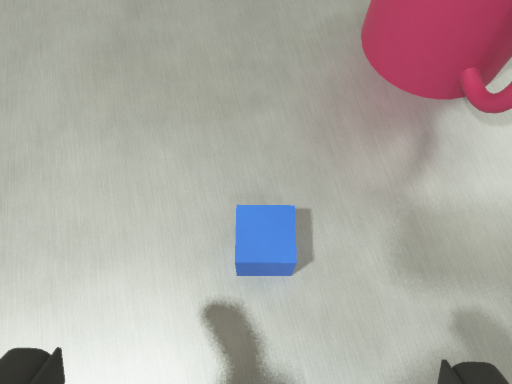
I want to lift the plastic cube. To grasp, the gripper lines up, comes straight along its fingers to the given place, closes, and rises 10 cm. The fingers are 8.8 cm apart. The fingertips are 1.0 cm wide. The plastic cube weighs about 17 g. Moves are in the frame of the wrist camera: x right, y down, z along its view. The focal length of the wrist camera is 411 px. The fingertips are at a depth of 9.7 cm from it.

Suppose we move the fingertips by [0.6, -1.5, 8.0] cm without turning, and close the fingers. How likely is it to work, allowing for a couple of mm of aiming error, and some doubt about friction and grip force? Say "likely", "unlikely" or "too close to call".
too close to call

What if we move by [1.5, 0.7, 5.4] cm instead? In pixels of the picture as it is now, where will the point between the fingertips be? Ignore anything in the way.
[292, 324]

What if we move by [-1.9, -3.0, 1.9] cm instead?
[182, 234]

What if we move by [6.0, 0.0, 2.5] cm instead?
[455, 333]
